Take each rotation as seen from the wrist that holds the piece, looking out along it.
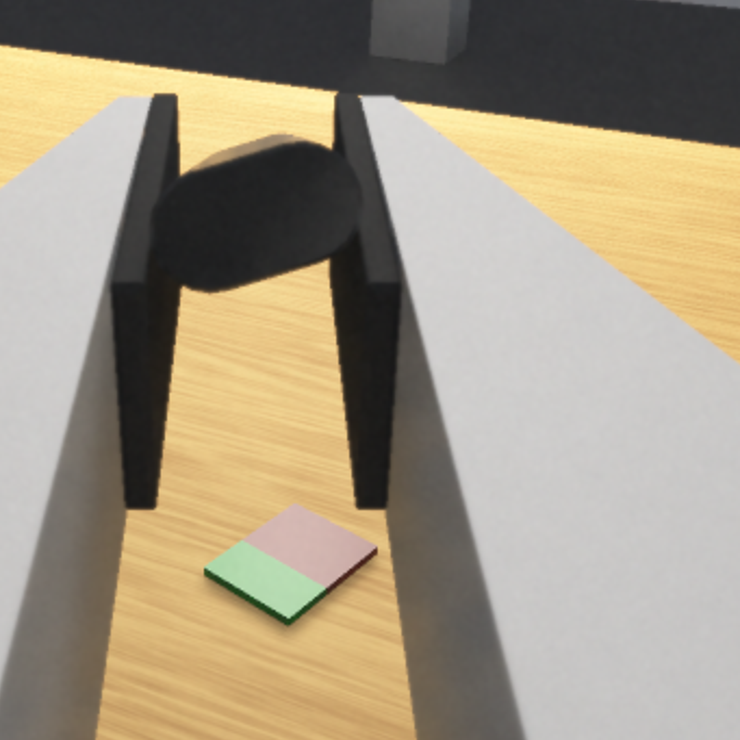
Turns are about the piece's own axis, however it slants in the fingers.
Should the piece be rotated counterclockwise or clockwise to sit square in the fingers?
Clockwise
